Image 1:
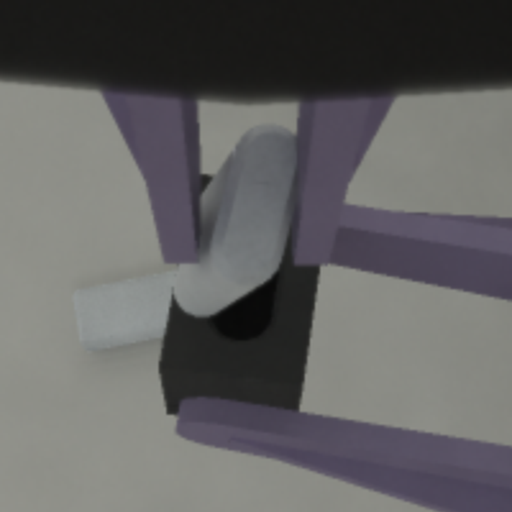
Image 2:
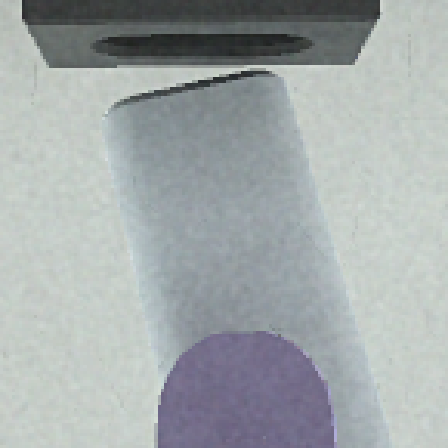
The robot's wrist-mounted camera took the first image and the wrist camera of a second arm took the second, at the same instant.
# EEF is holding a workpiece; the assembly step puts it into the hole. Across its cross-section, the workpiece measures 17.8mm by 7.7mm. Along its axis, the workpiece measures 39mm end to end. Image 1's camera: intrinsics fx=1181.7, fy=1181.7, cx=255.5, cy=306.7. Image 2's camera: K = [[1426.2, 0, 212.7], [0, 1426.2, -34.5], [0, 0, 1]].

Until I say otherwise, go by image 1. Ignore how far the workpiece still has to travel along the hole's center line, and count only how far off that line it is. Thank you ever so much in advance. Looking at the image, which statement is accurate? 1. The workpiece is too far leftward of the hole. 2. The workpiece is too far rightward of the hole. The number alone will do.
1
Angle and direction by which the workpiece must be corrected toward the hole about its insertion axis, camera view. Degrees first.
4° counterclockwise
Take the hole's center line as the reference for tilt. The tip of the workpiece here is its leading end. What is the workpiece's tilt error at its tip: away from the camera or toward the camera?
The tip is off by 15° away from the camera.
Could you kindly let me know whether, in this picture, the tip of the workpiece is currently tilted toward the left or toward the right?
The tip is tilted toward the left.
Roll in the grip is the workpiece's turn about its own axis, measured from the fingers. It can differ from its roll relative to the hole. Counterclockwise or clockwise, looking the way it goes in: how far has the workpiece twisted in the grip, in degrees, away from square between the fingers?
clockwise, 14 degrees
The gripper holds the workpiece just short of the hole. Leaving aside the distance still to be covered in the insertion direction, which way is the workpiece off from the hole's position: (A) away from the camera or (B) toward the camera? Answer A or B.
A
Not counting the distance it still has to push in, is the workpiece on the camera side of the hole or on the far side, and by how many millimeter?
On the far side, 1.9 mm.
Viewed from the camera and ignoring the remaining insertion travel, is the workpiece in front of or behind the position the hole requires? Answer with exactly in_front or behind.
behind
